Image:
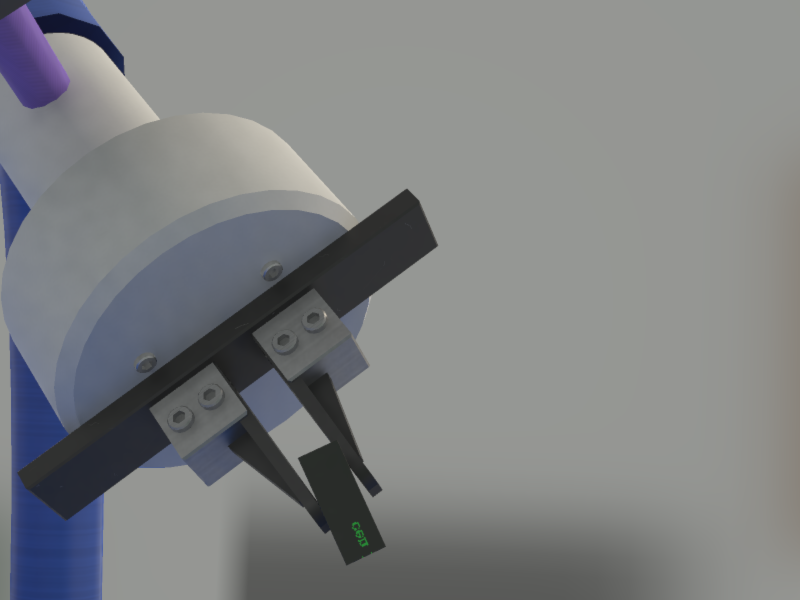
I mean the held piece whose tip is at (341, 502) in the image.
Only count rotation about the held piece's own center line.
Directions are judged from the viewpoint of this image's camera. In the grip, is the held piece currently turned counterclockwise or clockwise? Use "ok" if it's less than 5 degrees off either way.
clockwise

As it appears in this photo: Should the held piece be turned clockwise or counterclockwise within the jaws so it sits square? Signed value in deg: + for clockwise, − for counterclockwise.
-12
